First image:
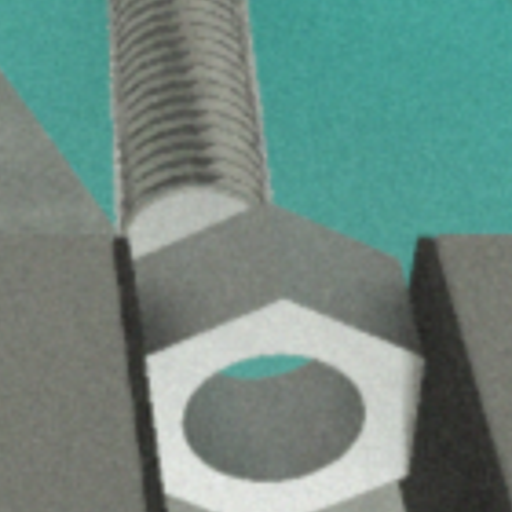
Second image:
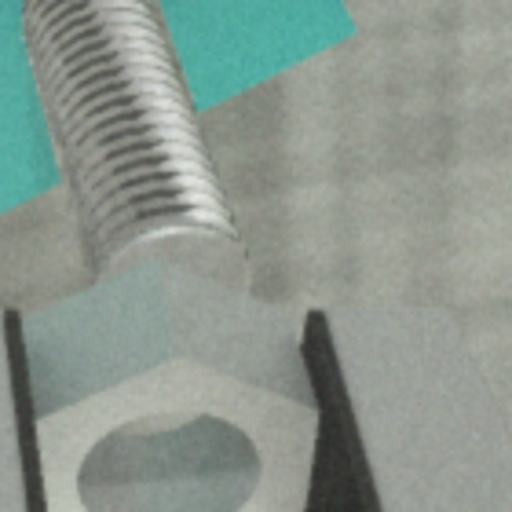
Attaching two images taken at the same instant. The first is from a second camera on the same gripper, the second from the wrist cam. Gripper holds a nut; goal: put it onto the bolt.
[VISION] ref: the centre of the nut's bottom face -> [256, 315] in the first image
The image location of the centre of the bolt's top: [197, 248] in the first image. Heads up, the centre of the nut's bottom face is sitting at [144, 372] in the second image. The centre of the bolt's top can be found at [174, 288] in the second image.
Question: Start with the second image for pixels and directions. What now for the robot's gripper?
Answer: Swing the nut's back end 2 deg right, pivoting on its leading end. Move the nut 3.1 mm right. Then slide it straight on.
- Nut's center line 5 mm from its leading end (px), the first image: [266, 375]
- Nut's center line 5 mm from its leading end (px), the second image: [158, 432]
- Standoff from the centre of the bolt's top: 6.6 mm
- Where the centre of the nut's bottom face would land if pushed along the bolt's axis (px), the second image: [123, 297]
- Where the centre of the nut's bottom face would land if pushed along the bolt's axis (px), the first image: [247, 243]
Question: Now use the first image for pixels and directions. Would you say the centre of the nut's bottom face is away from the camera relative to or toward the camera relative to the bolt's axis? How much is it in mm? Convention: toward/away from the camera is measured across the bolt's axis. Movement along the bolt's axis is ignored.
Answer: Toward, 0.1 mm
